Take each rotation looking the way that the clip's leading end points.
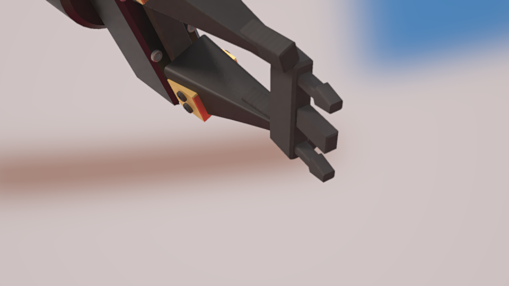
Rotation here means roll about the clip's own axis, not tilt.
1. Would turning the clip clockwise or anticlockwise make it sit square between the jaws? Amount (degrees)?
Clockwise, 16.9 deg
